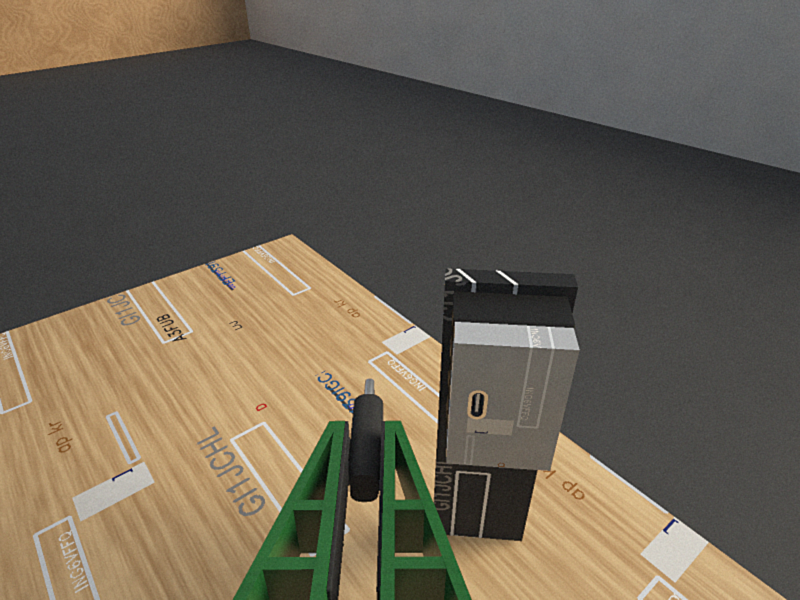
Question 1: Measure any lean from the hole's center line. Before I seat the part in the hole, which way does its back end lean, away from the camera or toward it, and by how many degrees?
Toward the camera, by 3 degrees.

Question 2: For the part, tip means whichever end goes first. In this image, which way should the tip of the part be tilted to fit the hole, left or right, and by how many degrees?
Right, 6 degrees

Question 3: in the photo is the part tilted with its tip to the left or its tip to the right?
left

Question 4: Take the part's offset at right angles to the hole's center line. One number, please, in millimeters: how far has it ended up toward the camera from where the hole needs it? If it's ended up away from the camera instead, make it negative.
+4 mm

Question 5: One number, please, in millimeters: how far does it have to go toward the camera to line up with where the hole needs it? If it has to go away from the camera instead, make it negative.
-4 mm

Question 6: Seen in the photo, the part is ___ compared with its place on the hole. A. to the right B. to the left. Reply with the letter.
B

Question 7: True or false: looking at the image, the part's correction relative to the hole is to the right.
True

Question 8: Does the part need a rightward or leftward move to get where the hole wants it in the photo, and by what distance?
Rightward, 29 mm
